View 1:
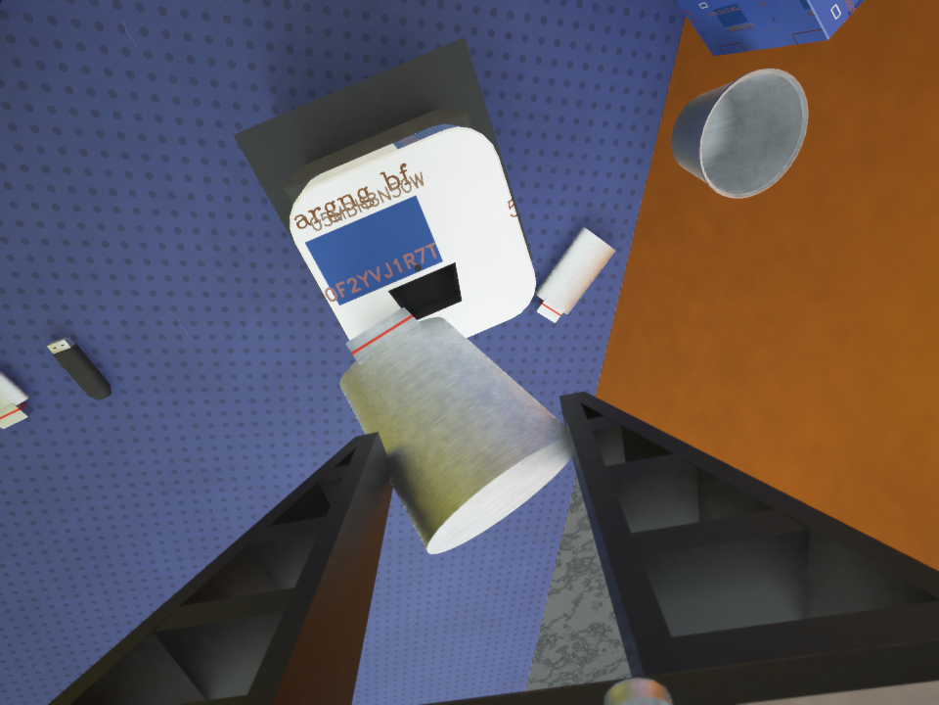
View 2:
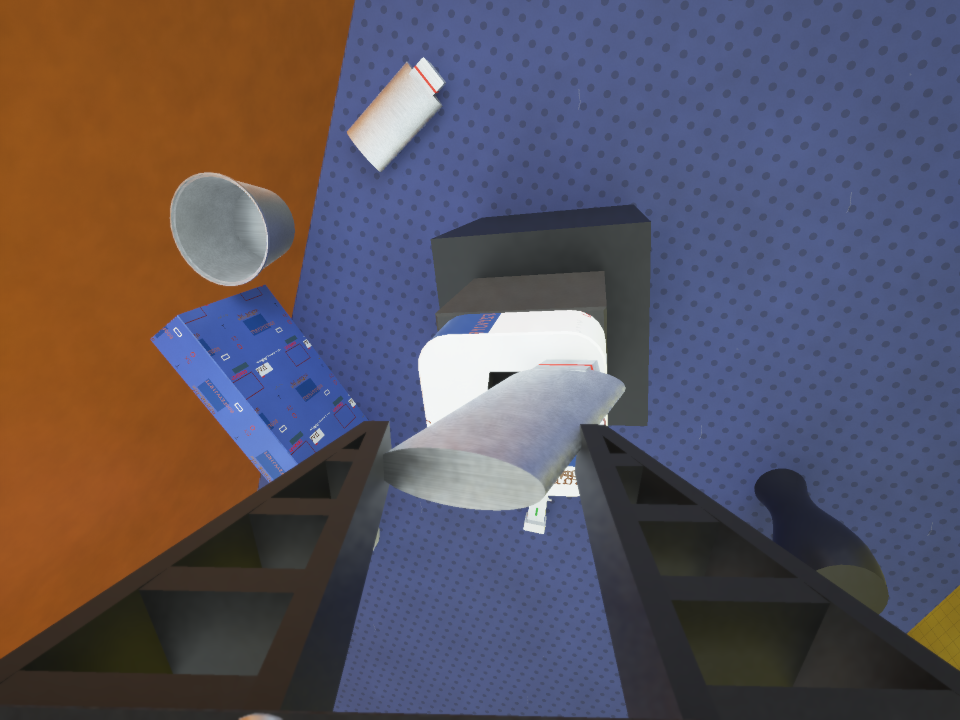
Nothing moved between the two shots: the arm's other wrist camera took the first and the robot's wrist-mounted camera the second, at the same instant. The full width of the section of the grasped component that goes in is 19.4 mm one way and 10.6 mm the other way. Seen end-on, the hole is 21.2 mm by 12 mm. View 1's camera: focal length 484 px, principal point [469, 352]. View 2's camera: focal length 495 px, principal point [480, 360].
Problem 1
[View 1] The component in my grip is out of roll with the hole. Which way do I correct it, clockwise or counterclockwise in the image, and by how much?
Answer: Clockwise, by 3°.

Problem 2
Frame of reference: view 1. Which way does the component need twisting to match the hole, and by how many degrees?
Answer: Clockwise, 3°

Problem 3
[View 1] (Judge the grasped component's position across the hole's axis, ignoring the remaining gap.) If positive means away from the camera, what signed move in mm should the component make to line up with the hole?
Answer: -9 mm

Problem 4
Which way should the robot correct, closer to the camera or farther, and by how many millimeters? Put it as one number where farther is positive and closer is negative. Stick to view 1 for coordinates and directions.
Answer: -9 mm

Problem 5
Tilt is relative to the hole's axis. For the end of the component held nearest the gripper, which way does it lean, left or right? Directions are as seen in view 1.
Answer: right

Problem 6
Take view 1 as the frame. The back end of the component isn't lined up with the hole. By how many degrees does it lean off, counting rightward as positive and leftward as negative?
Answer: +16°

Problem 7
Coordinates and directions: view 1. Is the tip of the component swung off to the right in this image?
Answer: No.

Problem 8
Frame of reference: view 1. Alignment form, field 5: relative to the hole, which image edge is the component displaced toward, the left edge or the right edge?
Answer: Left edge

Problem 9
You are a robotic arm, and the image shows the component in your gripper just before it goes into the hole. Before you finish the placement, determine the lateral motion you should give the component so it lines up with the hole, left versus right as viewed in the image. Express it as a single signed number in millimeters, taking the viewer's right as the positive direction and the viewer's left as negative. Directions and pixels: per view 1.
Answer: +16 mm

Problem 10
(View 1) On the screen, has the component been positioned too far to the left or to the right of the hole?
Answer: It has been positioned too far to the left.

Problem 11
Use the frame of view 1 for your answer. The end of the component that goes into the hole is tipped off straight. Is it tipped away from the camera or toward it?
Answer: toward

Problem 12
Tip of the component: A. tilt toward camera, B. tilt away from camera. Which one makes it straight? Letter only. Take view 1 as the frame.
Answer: B

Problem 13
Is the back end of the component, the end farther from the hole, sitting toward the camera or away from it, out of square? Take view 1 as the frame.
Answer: Away from it
